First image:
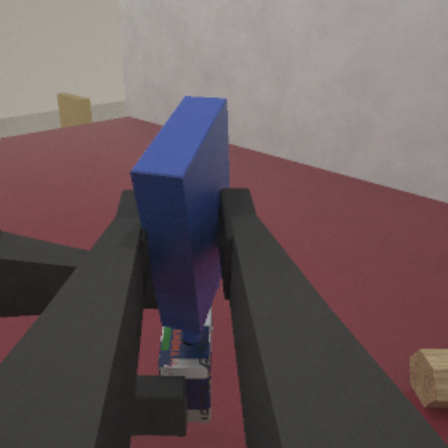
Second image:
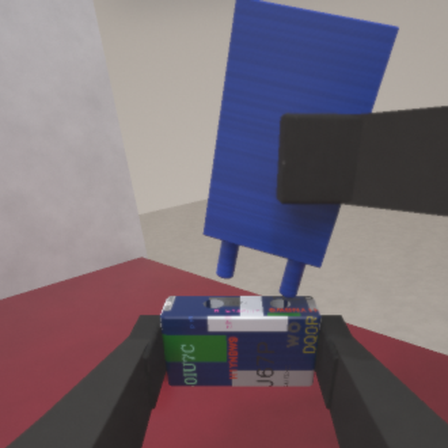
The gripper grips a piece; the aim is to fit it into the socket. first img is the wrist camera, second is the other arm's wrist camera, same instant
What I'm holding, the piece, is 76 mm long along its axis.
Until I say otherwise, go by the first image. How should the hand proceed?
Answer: Tilt the piece's tail end 3 degrees right and 11 degrees away from the camera, pivoting on its tip. Turn it 16 degrees counterclockwise, as seen from its tail end. Move the piece 4.1 mm left and 3.5 mm away from the camera. Then slide it straight in.
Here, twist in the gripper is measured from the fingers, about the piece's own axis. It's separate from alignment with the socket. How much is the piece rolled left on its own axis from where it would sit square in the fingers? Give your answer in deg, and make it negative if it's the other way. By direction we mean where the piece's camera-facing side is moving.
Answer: 19
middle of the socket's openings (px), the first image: (191, 315)
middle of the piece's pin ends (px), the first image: (202, 310)
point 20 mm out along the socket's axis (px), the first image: (189, 273)
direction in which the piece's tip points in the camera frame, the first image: [0.10, 0.76, 0.64]
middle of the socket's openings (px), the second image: (246, 303)
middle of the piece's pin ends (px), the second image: (255, 285)
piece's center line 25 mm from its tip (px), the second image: (271, 215)
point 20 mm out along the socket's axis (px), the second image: (247, 249)
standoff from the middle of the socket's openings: 5.4 mm
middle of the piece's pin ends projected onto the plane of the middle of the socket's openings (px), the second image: (255, 298)
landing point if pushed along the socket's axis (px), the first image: (202, 321)
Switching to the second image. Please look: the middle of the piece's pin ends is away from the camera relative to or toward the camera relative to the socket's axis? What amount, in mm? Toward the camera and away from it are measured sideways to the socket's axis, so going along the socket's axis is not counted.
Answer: 4.4 mm away
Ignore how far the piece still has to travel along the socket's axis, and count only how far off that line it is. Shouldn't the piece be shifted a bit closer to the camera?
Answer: Yes
